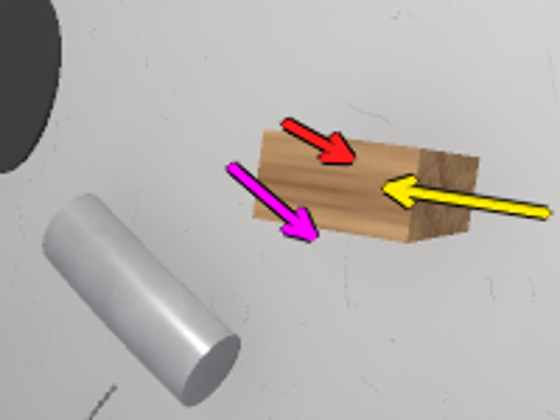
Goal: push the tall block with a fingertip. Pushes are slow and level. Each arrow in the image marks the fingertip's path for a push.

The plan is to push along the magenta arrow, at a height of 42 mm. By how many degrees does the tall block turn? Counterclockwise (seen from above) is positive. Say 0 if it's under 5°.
27
